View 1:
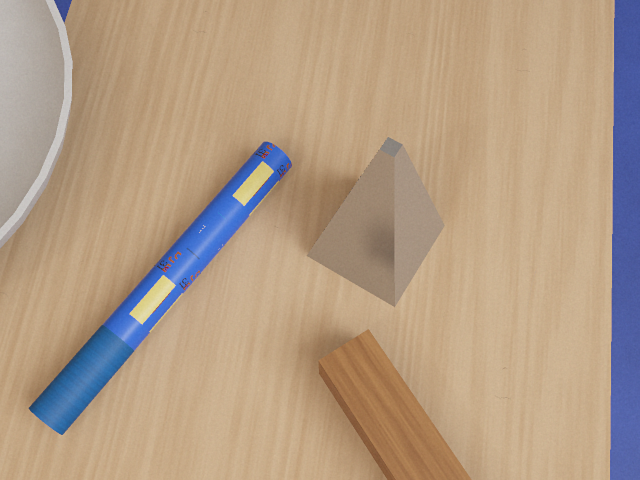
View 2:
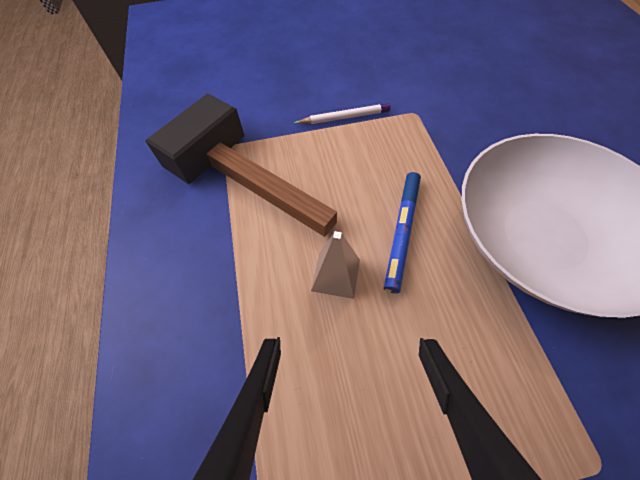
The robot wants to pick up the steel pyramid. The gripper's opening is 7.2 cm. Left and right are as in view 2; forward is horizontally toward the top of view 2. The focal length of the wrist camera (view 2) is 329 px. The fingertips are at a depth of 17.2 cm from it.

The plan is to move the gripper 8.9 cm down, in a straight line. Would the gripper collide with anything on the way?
No.

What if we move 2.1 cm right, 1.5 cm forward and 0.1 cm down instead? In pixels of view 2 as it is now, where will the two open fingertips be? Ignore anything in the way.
[320, 318] and [453, 318]

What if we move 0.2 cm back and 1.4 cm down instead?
[282, 354] and [412, 354]
